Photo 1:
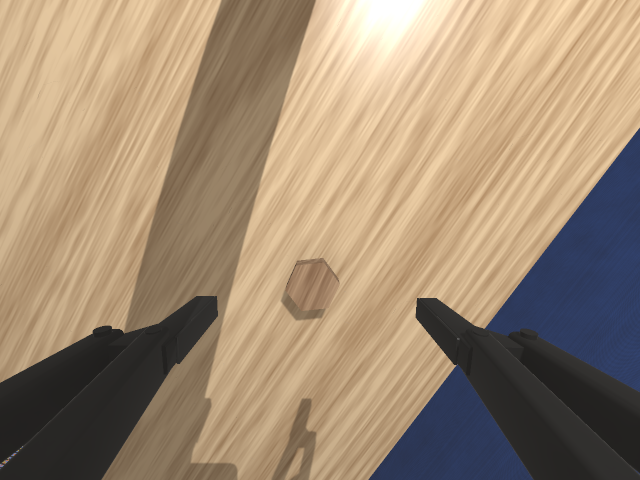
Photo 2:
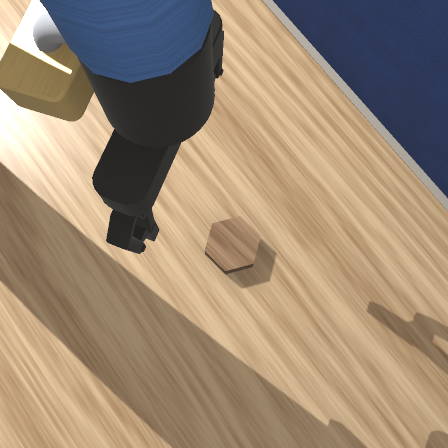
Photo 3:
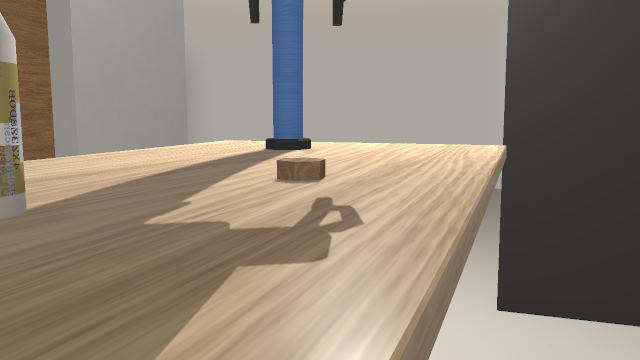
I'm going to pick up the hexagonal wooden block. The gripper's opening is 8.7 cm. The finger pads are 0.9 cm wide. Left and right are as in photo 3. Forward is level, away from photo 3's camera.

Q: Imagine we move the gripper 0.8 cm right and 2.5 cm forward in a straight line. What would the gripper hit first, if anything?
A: Nothing
